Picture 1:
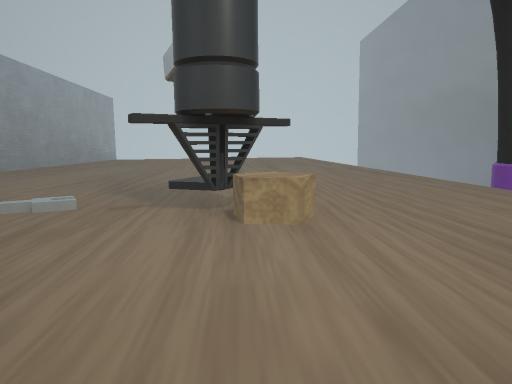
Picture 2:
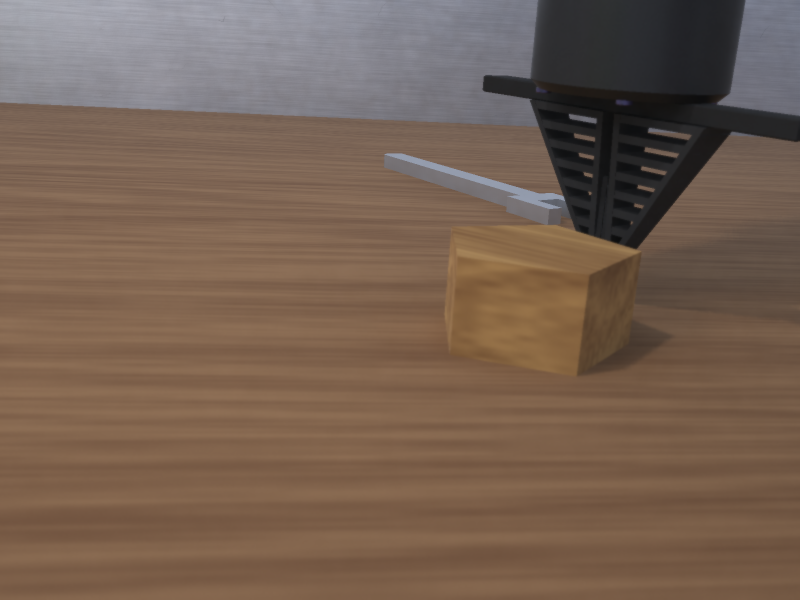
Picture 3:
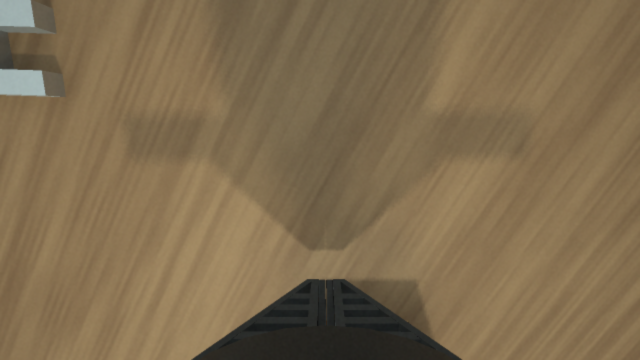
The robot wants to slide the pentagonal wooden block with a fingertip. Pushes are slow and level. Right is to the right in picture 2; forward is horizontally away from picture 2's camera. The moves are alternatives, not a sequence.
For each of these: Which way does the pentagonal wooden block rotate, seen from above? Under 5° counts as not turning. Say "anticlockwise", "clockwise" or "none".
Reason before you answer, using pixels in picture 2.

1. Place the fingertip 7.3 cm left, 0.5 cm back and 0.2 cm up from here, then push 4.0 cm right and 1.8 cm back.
Center of mass: (533, 292)
Path: (392, 242) to (517, 263)
Looking along the push, its line passes 1.7 cm left of the center of mass.
Pushing on the left turns it clockwise.
Answer: clockwise

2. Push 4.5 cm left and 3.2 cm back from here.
Center of mass: (533, 292)
Path: (605, 257) to (483, 276)
Looking along the push, its line passes 1.6 cm right of the center of mass.
Pushing on the right turns it counterclockwise.
Answer: anticlockwise

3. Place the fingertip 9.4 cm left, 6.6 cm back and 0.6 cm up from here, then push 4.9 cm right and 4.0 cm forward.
Center of mass: (533, 292)
Path: (315, 281) to (482, 253)
Looking along the push, its line passes 2.2 cm left of the center of mass.
Pushing on the left turns it clockwise.
Answer: clockwise

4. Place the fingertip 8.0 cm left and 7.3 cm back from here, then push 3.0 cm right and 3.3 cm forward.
Center of mass: (533, 292)
Path: (362, 311) to (466, 281)
Looking along the push, its line passes 1.7 cm left of the center of mass.
Pushing on the left turns it clockwise.
Answer: clockwise
